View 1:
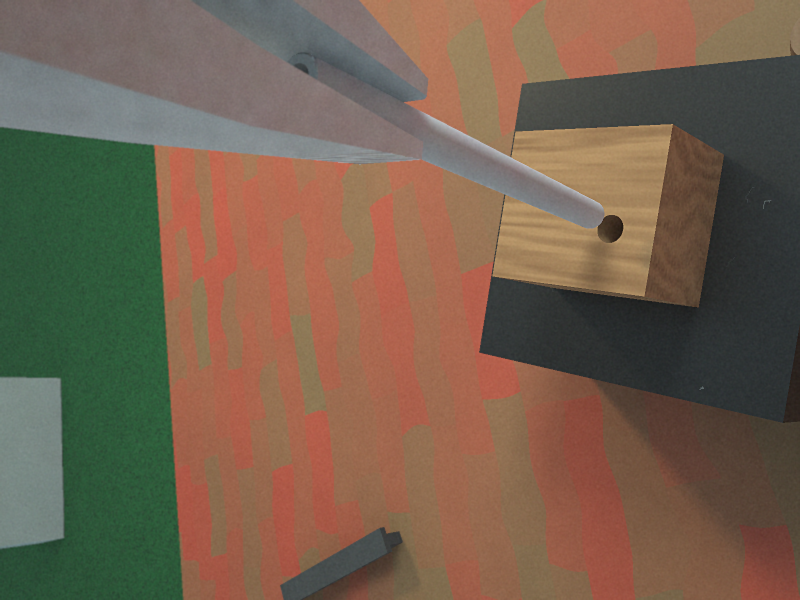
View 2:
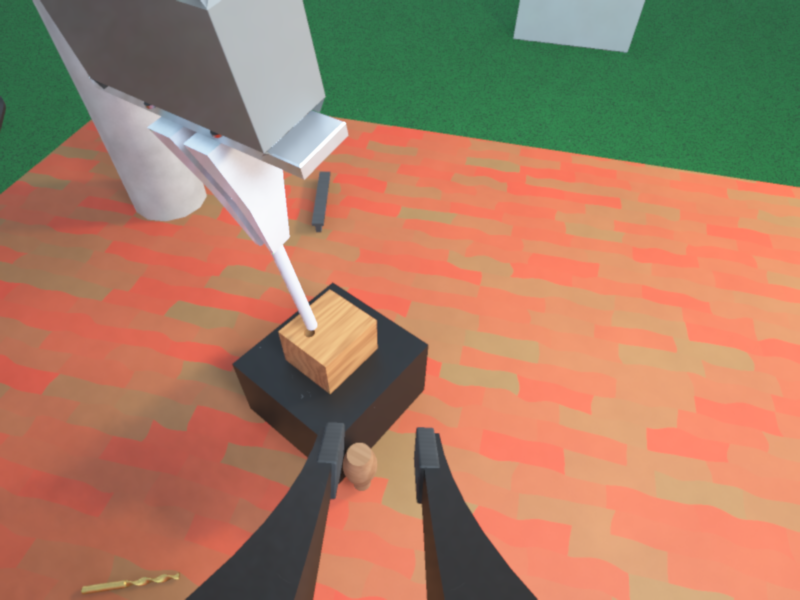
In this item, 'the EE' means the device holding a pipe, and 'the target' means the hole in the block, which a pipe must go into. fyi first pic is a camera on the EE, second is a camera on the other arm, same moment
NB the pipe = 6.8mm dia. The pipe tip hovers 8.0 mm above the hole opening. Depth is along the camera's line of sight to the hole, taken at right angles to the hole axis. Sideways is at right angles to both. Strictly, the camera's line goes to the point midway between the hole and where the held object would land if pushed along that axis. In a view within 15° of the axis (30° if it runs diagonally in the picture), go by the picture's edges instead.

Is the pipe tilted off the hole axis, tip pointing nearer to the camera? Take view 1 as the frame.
no
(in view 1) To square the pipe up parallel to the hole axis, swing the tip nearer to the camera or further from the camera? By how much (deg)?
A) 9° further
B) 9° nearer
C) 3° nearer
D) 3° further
B
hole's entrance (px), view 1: (610, 228)
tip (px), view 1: (590, 214)
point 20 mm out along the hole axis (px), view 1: (566, 214)
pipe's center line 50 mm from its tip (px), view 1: (493, 169)
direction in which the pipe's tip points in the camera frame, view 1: [0.58, 0.07, 0.81]
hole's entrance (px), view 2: (309, 332)
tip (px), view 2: (311, 325)
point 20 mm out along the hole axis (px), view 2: (305, 312)
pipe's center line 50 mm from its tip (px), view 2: (290, 278)
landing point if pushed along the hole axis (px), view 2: (313, 333)
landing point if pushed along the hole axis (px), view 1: (607, 220)
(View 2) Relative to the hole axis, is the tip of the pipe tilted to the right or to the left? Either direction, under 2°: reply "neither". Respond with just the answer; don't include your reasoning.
right
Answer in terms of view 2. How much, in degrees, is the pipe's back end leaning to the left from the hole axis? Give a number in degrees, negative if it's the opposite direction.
8
